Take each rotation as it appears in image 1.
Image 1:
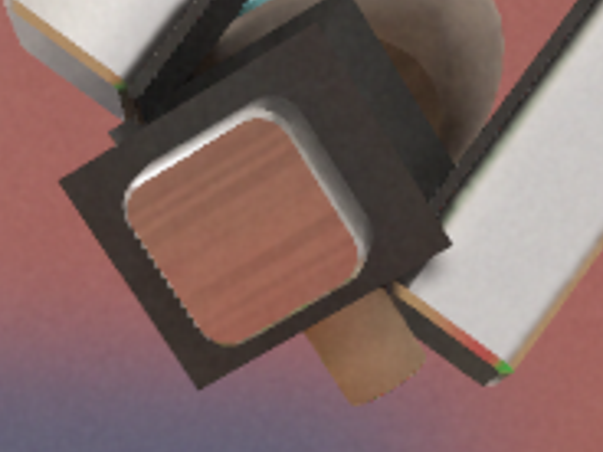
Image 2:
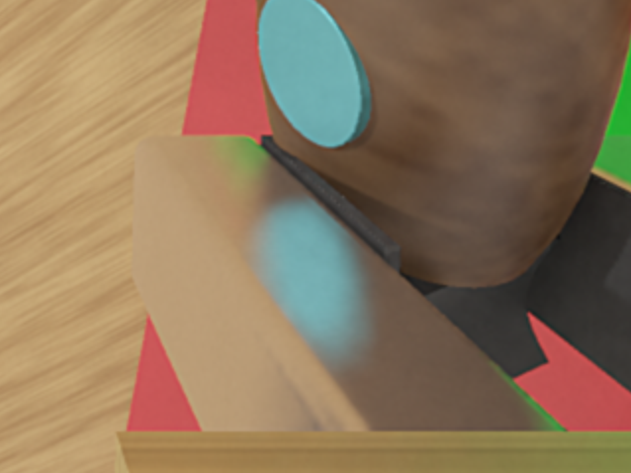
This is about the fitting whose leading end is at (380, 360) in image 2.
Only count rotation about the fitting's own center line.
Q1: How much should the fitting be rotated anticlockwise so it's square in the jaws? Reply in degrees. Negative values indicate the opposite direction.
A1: +24

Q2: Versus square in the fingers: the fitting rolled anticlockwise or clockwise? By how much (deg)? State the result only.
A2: 24° clockwise

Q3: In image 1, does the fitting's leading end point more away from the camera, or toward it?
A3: Toward
